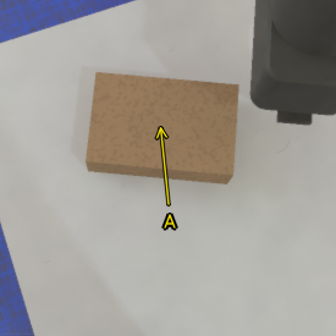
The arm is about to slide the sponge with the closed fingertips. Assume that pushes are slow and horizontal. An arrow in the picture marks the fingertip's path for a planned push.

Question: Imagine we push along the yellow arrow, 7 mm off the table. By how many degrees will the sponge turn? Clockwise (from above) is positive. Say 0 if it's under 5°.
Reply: 0
